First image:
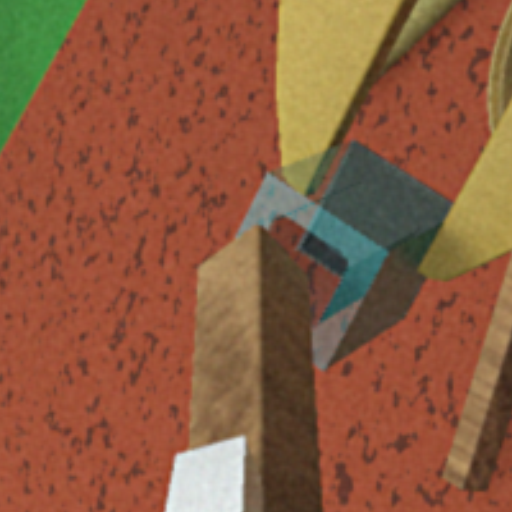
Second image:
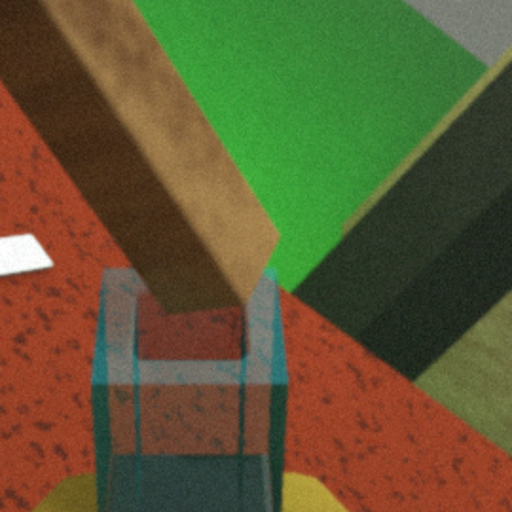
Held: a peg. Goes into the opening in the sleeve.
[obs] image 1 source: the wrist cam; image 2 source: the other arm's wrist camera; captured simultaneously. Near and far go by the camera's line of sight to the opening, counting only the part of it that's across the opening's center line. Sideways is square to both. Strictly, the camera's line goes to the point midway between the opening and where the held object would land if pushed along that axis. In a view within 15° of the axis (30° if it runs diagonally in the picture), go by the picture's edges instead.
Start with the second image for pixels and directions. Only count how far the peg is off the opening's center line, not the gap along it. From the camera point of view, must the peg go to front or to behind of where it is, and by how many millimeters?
To front, 0.9 mm
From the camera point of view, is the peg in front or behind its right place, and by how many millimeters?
Behind, 0.9 mm
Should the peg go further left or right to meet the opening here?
left
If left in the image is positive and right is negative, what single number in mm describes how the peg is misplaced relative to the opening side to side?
-3.0 mm
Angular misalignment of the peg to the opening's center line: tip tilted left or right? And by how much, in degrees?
right, 29 degrees
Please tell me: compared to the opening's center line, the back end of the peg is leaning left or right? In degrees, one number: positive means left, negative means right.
29
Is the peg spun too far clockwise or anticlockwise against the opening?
clockwise
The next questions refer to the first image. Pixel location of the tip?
[253, 273]
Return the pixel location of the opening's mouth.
[295, 272]
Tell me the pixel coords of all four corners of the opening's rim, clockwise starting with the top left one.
[278, 212], [350, 260], [312, 331], [242, 284]
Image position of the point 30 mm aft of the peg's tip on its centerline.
[254, 413]
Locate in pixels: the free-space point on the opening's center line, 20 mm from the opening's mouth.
[215, 313]
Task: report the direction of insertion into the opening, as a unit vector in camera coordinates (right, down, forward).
[0.45, -0.21, 0.87]
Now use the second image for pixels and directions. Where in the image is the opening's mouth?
[189, 322]
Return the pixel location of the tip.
[222, 273]
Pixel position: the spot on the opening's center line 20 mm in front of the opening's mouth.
[189, 132]
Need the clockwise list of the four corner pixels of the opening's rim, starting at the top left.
[136, 289], [242, 289], [247, 358], [132, 358]
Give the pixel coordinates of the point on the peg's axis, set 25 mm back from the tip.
[76, 54]
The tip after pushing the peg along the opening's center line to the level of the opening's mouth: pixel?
[222, 316]
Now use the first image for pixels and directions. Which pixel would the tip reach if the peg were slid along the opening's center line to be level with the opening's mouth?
[272, 264]
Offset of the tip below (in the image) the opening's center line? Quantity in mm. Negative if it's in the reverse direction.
-2.1
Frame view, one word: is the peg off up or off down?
up
